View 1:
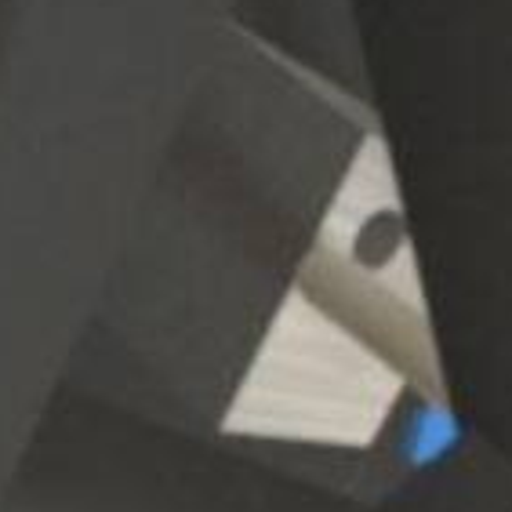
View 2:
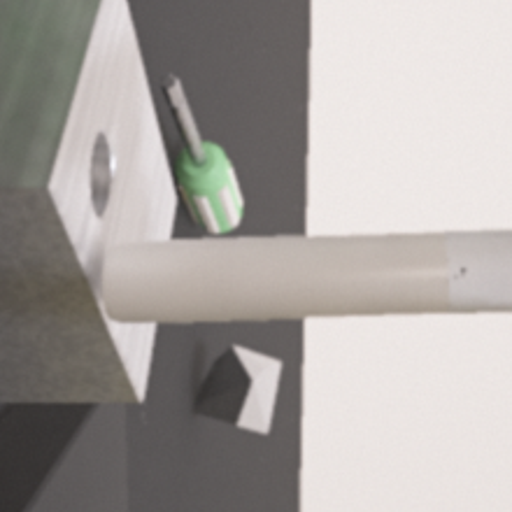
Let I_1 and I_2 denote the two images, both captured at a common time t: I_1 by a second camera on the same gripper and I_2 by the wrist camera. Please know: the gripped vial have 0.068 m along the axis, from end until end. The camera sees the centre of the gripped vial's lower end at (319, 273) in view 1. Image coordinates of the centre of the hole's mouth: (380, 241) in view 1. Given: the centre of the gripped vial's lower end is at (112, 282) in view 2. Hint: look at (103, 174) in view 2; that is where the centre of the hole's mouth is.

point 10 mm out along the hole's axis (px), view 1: (431, 282)
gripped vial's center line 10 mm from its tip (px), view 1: (373, 315)
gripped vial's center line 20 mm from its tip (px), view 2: (311, 276)
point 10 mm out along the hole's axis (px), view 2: (202, 174)
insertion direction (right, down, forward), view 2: [-1.00, 0.00, 0.00]
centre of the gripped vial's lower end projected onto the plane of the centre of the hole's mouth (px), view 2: (101, 282)
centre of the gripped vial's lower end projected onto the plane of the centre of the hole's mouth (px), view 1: (313, 268)
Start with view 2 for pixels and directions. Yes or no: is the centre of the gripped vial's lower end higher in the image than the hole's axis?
no
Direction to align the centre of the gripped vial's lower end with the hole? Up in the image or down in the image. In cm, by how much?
1.08 cm up
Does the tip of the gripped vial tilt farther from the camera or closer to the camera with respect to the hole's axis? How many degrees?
1 degree farther
